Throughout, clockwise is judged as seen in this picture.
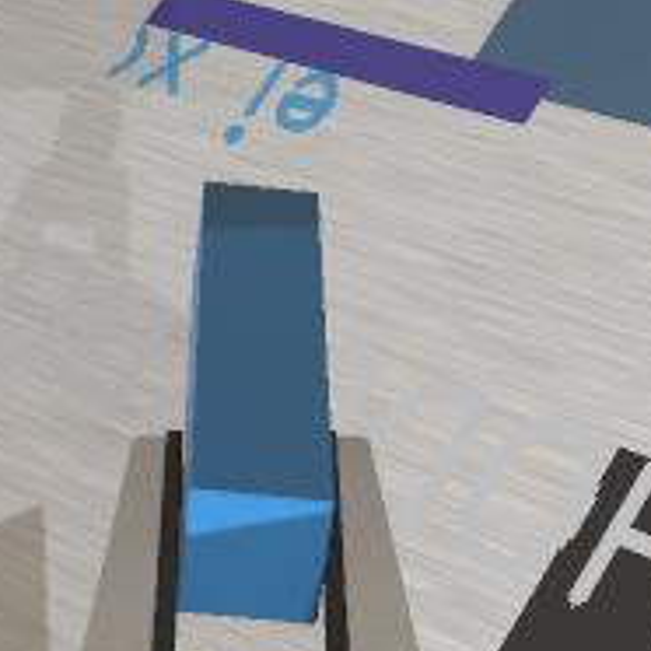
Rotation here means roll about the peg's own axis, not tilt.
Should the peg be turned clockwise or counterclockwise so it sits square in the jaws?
counterclockwise
